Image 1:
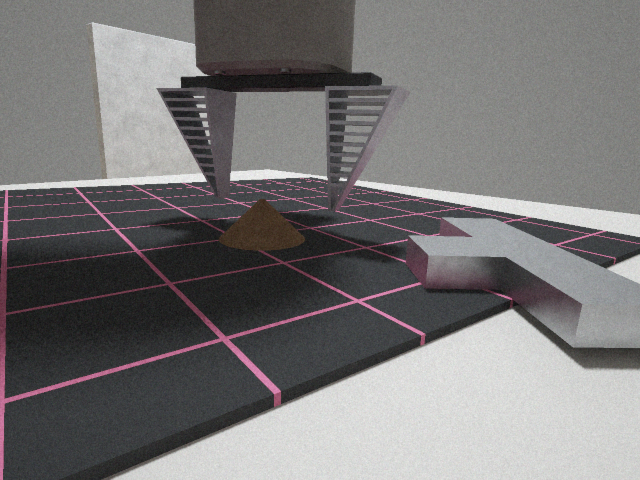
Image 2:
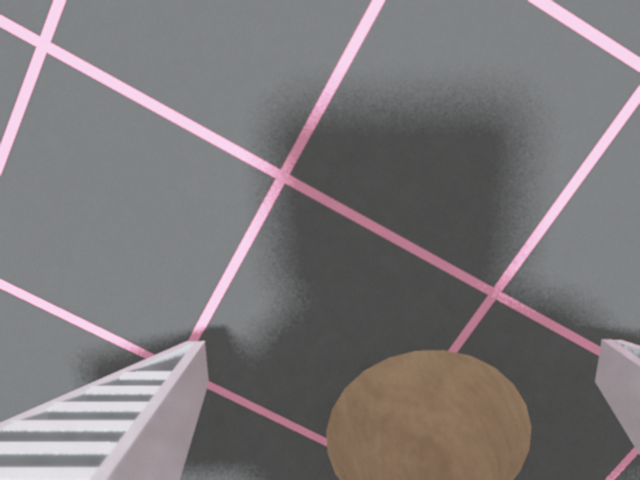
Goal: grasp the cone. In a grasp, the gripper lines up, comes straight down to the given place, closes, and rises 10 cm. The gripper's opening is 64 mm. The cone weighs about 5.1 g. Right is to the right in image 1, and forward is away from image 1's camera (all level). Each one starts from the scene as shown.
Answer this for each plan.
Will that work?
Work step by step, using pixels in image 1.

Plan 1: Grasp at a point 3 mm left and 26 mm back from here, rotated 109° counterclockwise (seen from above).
Open fingertips: (245, 228) and (275, 202)
Their height above the table: 12 mm
Way in: clear.
The fingers overlap it by 7 mm from their tips.
They meet a corner or a slope.
That's too steep for friction to hold.
Answer: No.

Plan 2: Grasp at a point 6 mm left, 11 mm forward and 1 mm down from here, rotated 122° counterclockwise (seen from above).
Open fingertips: (264, 193) and (266, 213)
Their height above the table: 11 mm
Way in: a finger hits the cone at (261, 201).
Answer: No.
